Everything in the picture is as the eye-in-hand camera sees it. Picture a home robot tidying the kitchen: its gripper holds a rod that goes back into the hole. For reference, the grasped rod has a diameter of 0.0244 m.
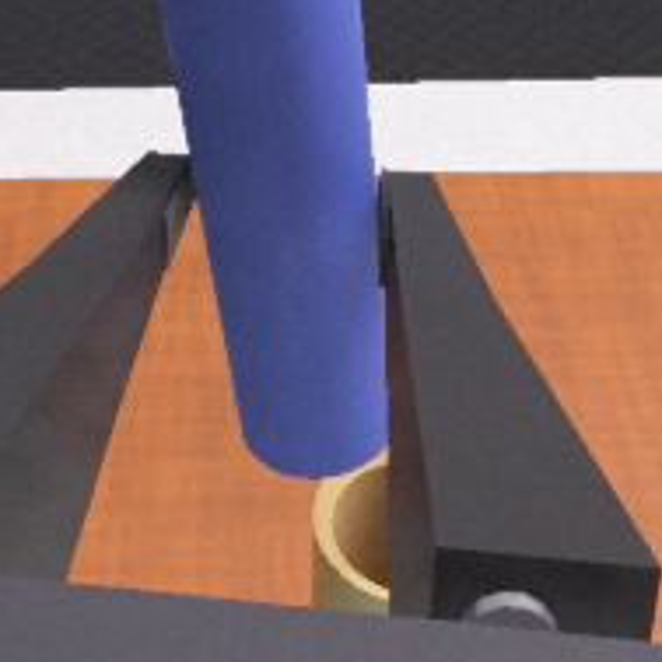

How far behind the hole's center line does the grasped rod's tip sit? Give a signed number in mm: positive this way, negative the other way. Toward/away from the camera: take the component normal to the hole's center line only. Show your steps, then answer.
Leading end at (319, 426), hole at (414, 518)
Gap along the axis ≈ 24.5 mm
Pushed straight in, it lands at (316, 526)
Its miss has a component of 17.7 px toward the viewer
Scale that way ≈ 4.87 px/mm
Offset = 17.7 / 4.87 = 3.6 mm
So: -3.6
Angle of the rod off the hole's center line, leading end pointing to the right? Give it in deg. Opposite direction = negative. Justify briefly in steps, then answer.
Leading end at (319, 426)
50 mm back along its center line: (283, 171)
If it were straight, that would be at (327, 170)
The difference has a component of 44.0 px to the left
At about 7.47 px/mm, that's 44.0 / 7.47 = 5.9 mm
Its top leans asin(5.9 / 50) = 7° that way, so its leading end points to the right
So: 7
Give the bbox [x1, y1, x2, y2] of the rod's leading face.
[255, 379, 384, 477]
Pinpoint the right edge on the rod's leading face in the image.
(385, 426)
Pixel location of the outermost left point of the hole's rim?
(332, 510)
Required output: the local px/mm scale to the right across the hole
6.1
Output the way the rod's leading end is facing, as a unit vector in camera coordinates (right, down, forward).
[0.14, 0.80, 0.58]
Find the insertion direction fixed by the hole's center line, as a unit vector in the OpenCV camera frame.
[0.02, 0.80, 0.60]
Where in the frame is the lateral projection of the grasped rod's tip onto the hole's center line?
(424, 417)
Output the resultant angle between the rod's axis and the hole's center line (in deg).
7°
